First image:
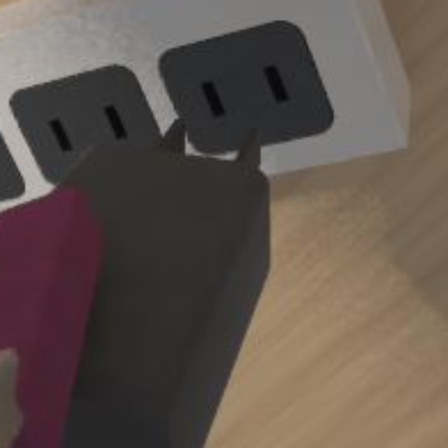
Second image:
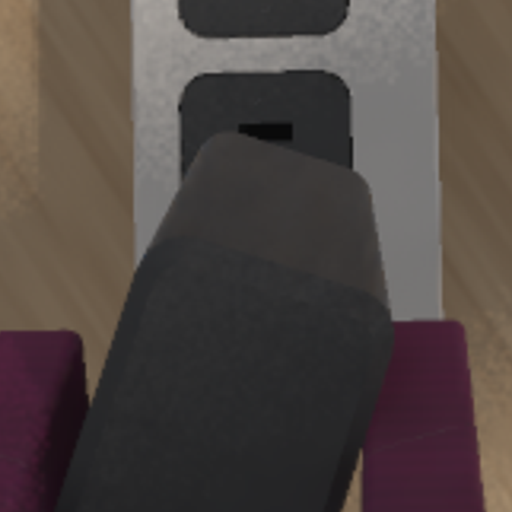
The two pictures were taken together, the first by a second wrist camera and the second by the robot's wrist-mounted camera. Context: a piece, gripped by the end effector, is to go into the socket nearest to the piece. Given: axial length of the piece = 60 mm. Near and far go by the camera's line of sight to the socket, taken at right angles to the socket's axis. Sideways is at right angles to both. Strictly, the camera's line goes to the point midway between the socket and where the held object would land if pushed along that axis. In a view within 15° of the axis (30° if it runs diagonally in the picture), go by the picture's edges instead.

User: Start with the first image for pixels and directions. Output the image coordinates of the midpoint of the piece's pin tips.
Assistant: [218, 140]
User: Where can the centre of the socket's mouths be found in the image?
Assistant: [244, 91]
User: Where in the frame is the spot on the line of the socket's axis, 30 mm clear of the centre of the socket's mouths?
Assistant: [201, 188]
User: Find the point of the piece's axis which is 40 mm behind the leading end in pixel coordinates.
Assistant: [117, 310]
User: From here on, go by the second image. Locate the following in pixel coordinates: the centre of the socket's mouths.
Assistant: [266, 179]
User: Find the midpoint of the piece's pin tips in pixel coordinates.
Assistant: [262, 226]
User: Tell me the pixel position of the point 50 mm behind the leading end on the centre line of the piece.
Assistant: [227, 405]
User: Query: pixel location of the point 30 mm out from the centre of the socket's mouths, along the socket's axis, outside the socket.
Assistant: [238, 253]
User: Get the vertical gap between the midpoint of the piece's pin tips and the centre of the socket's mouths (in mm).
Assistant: 19 mm
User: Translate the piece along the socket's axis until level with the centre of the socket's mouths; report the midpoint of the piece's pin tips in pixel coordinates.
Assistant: [277, 182]
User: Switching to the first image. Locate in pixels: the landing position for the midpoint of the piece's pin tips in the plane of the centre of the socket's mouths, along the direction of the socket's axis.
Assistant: [243, 84]
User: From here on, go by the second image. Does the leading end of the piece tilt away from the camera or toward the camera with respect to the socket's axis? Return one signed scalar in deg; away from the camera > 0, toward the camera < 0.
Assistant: 3
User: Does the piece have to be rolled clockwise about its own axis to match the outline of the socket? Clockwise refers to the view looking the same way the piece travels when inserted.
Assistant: no
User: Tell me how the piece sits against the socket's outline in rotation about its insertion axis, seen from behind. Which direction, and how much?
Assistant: Clockwise, 20 degrees
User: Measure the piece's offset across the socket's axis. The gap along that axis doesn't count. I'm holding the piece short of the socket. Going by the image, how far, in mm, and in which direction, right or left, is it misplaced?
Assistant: 2 mm, right
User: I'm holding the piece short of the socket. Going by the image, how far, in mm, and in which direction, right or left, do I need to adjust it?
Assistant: 2 mm, left
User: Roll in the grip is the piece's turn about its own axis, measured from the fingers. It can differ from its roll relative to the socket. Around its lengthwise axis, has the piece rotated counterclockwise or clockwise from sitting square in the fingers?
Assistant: clockwise
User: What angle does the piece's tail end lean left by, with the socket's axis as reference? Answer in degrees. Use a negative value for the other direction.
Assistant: -2
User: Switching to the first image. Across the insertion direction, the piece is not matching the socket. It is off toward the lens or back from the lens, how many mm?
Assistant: Toward the lens, 1 mm.
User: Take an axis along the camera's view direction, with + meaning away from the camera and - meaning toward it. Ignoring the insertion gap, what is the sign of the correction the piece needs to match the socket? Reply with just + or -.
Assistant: +
